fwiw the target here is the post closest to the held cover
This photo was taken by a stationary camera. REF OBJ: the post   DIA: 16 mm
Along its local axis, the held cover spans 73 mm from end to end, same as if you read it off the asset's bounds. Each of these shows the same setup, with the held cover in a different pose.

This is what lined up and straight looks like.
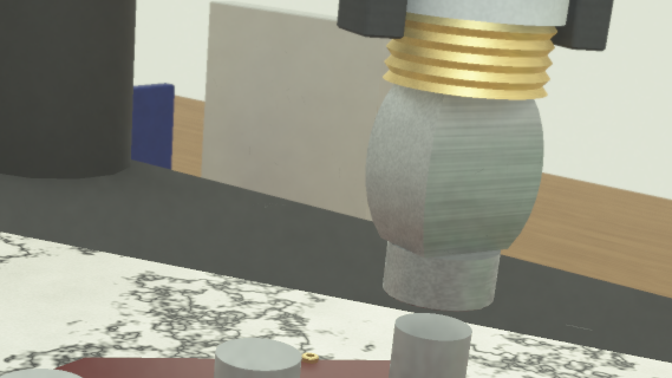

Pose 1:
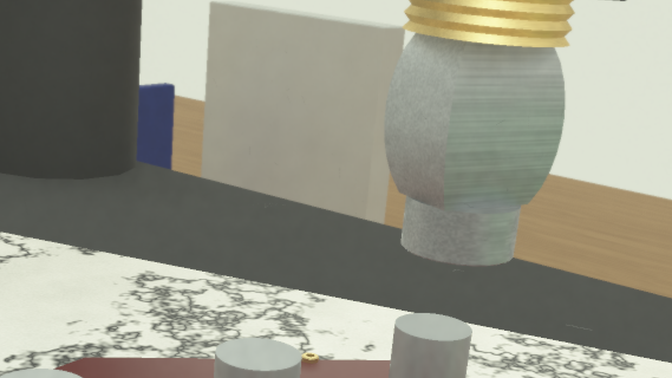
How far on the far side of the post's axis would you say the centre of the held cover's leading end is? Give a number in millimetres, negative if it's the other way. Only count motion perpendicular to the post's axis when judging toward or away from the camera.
1
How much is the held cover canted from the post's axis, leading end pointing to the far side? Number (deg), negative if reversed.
0
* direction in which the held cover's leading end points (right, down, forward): [-0.09, 0.94, 0.33]
